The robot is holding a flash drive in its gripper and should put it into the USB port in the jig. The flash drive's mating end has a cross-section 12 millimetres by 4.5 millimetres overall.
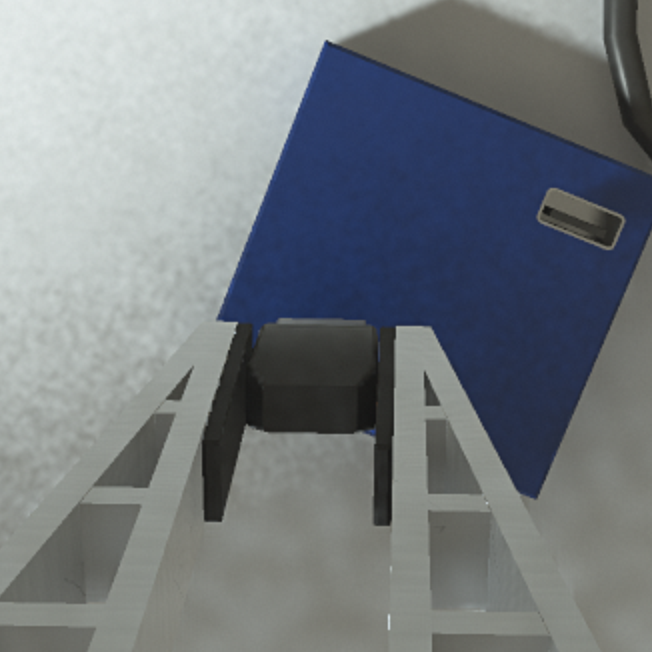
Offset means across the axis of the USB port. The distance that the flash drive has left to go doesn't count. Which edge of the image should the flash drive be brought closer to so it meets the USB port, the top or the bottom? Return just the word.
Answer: top
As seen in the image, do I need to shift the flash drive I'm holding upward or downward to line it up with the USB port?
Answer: upward
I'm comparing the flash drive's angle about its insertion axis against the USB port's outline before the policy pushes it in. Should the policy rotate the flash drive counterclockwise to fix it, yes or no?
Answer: No.
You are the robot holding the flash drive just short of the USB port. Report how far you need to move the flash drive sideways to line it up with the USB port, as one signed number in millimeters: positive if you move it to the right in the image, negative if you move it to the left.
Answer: +40.7 mm
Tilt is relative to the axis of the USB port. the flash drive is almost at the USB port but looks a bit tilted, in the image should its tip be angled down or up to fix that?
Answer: its tip should be angled down.
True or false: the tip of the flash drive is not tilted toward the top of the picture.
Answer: False
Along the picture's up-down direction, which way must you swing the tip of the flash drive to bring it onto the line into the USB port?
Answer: Downward
